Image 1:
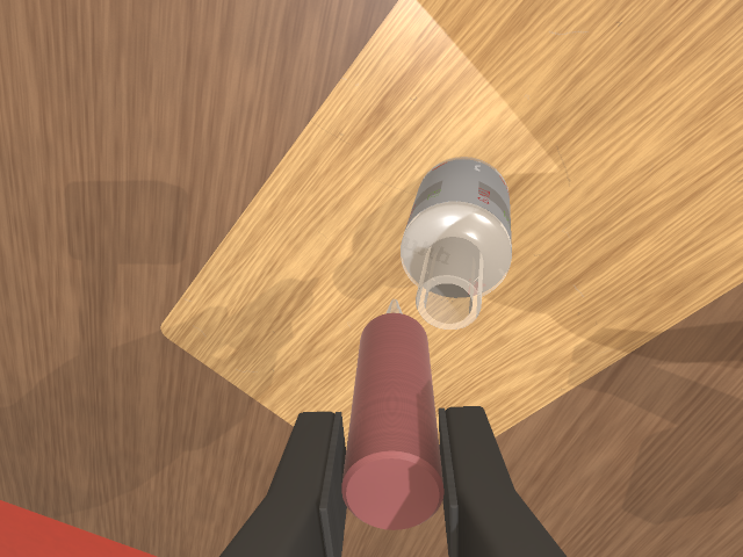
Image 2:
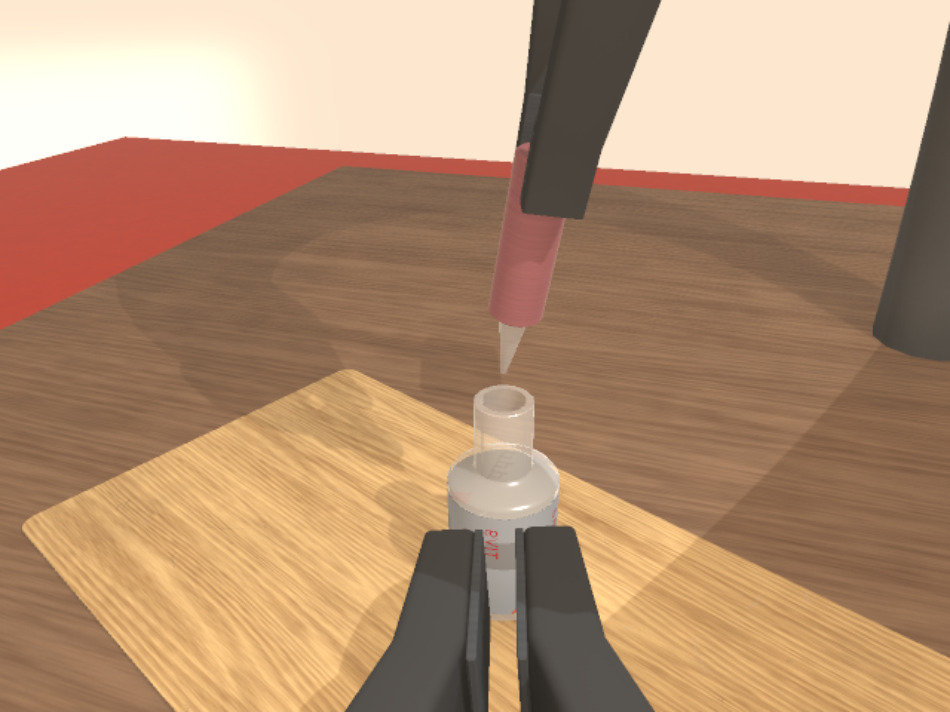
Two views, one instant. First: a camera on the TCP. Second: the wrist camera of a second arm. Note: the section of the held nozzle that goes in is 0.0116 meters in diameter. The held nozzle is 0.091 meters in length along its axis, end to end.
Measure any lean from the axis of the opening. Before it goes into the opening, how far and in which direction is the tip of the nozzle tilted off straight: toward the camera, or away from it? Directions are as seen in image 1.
10° away from the camera

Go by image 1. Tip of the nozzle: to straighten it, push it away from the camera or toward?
Toward

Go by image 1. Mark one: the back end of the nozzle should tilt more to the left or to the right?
left

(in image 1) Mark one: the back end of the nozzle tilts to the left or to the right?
right

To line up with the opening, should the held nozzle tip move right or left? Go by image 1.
Right

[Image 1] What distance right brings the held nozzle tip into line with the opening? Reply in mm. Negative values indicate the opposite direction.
18.6

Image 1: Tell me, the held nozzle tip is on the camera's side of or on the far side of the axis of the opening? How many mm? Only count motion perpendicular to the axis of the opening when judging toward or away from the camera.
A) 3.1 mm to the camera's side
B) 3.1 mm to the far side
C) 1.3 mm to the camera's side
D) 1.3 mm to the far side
B
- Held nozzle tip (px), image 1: (394, 301)
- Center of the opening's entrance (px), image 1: (447, 303)
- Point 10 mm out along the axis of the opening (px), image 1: (445, 320)
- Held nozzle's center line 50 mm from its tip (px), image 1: (393, 380)
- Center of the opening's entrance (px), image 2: (503, 399)
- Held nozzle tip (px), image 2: (503, 372)
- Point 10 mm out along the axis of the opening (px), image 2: (504, 376)
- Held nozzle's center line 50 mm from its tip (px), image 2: (524, 263)
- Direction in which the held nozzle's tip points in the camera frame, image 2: [-0.13, 0.79, 0.60]
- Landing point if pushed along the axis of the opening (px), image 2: (503, 375)
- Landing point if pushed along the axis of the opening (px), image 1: (395, 299)
